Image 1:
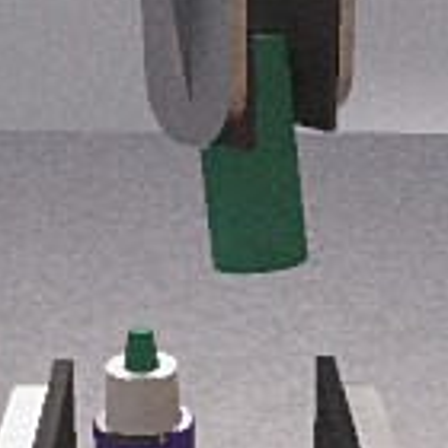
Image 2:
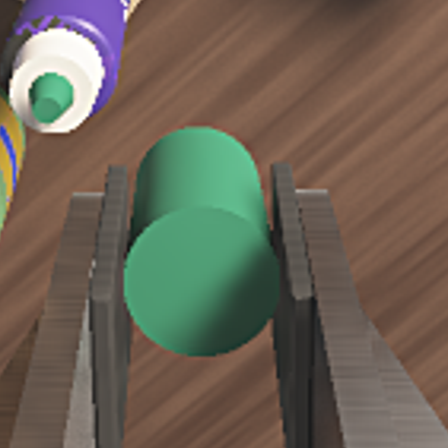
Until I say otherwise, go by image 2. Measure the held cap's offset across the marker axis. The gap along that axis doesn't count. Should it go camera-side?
Yes.
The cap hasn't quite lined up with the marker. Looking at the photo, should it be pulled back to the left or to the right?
It should be pulled back to the left.
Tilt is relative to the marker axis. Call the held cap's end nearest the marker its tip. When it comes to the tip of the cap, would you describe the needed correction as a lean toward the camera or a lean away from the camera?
Toward
